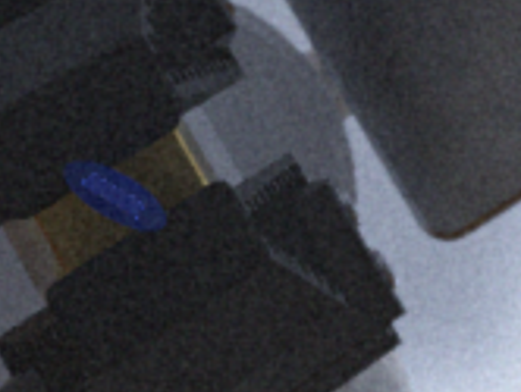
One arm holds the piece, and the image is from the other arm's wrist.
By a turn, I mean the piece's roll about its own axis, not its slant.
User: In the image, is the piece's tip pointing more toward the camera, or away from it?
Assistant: toward
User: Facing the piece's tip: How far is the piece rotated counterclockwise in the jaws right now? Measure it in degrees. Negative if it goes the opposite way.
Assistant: 28
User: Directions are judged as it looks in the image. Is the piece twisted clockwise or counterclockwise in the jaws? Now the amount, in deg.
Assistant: counterclockwise, 28°
